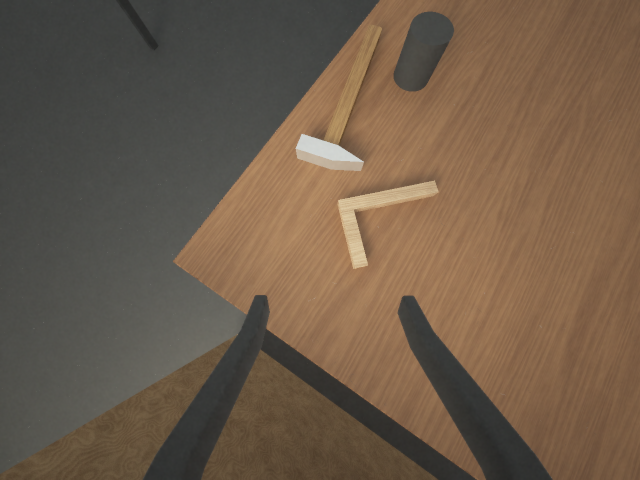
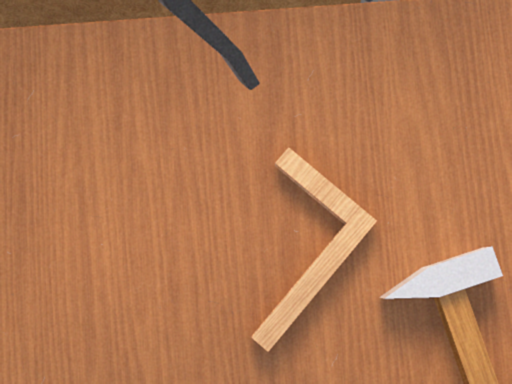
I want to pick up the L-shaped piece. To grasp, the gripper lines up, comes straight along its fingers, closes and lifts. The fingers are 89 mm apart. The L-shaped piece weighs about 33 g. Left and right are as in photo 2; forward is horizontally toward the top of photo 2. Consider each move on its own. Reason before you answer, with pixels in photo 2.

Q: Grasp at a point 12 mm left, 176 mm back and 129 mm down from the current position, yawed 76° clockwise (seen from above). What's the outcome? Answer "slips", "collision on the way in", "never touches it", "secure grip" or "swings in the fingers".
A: Open fingertips: (240, 267) and (325, 337)
Their height above the table: 13 mm
Way in: clear.
The fingers overlap it by 12 mm from their tips.
Width at the pads: 17 mm
Once gripped, the pads press on it head-on.
Weight: about 33 g
Center of mass: (315, 245)
The pads can hold that.
Answer: secure grip

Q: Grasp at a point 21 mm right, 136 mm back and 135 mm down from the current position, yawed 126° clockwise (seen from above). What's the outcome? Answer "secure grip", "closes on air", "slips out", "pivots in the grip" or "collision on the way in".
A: Open fingertips: (320, 198) and (325, 307)
Their height above the table: 7 mm
Way in: a finger hits the L-shaped piece at (346, 195).
Answer: collision on the way in
